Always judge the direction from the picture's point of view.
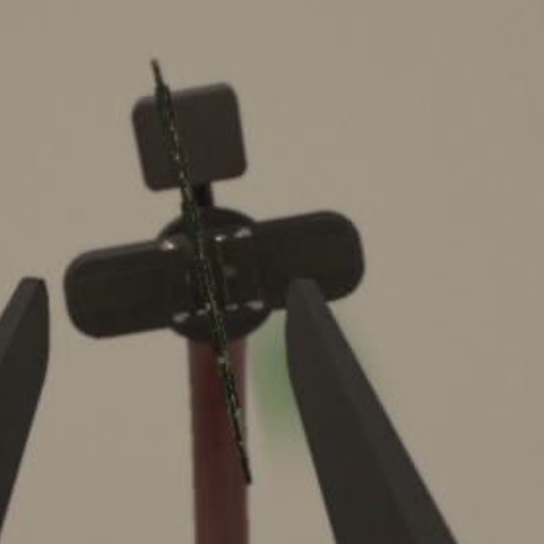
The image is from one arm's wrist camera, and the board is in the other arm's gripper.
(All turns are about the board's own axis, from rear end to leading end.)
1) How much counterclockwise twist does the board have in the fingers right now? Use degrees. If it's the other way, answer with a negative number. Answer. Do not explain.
3.1
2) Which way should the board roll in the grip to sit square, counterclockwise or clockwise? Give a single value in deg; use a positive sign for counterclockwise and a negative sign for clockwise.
-3.1
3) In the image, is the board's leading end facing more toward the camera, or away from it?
Toward
